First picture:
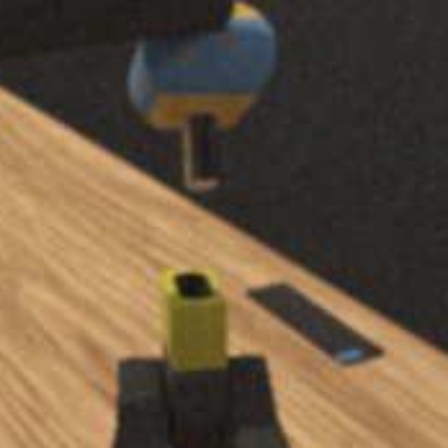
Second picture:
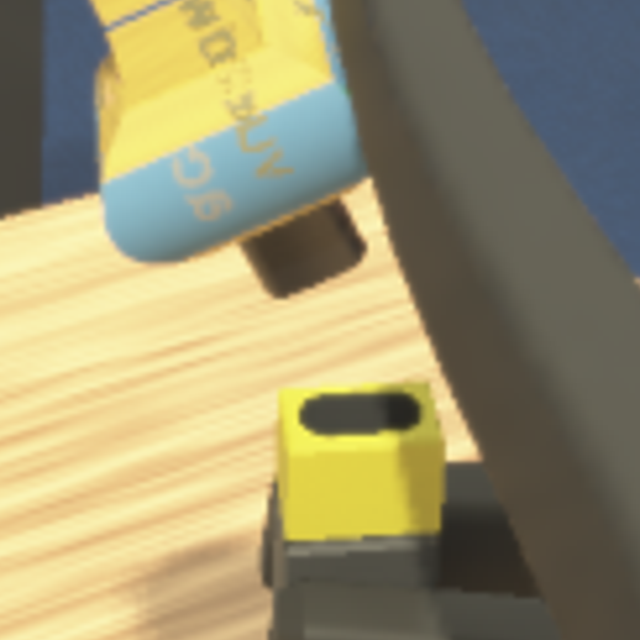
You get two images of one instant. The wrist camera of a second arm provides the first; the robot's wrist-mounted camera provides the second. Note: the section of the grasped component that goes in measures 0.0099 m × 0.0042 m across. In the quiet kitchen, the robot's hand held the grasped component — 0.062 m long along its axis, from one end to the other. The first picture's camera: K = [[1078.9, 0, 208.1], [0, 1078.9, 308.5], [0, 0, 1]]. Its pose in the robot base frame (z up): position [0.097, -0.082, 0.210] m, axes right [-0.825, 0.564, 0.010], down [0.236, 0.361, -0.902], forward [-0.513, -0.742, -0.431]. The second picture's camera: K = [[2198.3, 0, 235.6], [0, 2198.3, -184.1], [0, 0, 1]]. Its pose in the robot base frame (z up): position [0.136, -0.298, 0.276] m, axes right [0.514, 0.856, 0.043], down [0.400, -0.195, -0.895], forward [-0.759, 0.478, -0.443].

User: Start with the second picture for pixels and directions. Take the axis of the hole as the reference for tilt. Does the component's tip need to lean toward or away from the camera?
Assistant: It needs to lean toward the camera.
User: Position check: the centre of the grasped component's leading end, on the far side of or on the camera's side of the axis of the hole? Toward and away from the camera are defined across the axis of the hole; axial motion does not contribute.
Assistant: far side
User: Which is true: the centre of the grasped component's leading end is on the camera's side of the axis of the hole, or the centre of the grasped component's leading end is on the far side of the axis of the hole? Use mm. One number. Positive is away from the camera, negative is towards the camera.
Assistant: 1.4
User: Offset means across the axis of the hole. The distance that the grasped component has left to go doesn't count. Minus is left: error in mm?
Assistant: -4.3 mm
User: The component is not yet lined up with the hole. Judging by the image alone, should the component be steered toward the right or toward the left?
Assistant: Toward the right
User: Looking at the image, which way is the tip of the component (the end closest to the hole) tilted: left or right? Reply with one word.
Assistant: right
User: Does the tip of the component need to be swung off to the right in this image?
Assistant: No.
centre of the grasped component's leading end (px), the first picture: (202, 184)
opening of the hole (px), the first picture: (193, 285)
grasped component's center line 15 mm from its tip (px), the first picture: (198, 85)
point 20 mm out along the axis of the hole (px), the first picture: (192, 156)
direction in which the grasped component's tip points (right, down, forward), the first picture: [0.04, 1.00, -0.03]
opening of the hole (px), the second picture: (360, 413)
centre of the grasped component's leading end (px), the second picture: (317, 270)
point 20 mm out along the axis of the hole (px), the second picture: (368, 232)
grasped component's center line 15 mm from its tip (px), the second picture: (244, 142)
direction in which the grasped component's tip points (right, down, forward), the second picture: [0.42, 0.81, 0.42]
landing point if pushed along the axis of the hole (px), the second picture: (313, 399)
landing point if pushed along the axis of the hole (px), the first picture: (202, 274)
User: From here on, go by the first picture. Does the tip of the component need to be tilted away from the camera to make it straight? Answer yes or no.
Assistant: yes
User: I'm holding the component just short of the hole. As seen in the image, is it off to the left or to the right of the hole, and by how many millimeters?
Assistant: To the right, 1.5 mm
